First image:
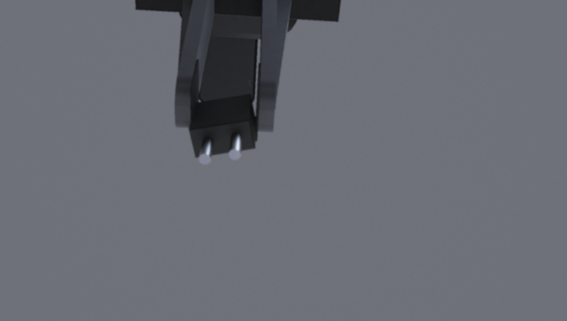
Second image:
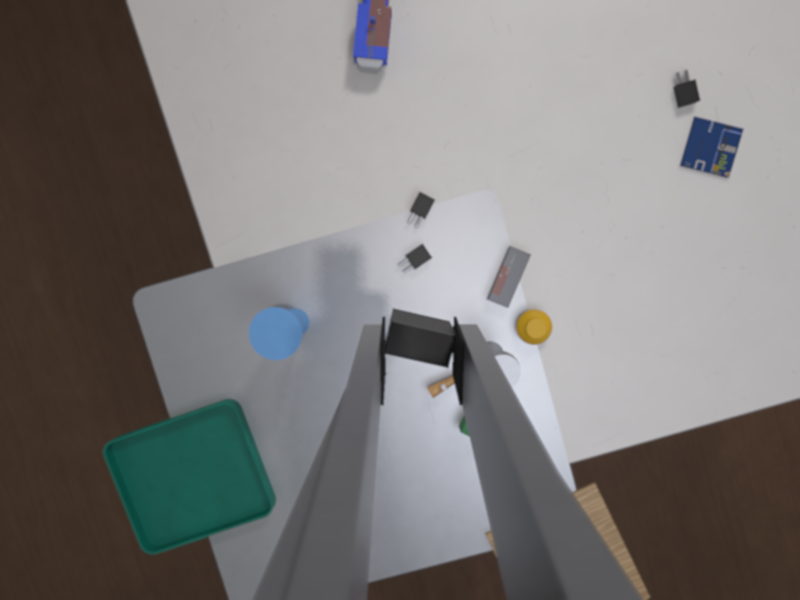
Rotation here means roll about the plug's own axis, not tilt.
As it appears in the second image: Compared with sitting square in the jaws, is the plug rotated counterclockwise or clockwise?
clockwise
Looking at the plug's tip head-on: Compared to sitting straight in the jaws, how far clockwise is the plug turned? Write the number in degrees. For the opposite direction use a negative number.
-13
